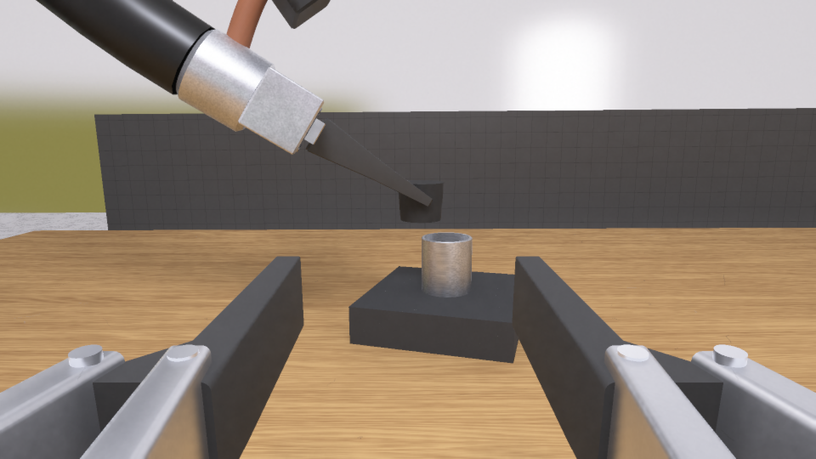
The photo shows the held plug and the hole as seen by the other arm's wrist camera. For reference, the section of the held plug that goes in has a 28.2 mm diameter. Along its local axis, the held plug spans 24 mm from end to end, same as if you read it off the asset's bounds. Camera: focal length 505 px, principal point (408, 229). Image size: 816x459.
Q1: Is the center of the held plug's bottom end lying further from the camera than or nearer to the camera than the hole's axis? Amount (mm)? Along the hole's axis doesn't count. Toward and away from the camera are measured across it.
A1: Hard to tell from this view: probably between 6 mm further and 19 mm further. I'd look again from closer, or from another side.
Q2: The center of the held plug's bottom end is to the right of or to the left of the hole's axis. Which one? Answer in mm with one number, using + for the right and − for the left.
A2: -17
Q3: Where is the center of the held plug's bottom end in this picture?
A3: (420, 219)
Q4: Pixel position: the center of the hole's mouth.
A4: (446, 237)
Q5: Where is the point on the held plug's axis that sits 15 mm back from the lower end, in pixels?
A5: (420, 196)
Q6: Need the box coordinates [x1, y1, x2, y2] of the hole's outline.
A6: [424, 232, 469, 241]
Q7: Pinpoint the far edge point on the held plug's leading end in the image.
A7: (421, 216)
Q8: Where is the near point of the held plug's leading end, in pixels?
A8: (420, 222)
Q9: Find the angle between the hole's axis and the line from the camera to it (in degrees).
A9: 78.4 degrees
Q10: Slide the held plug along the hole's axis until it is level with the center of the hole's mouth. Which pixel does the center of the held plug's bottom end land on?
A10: (420, 234)
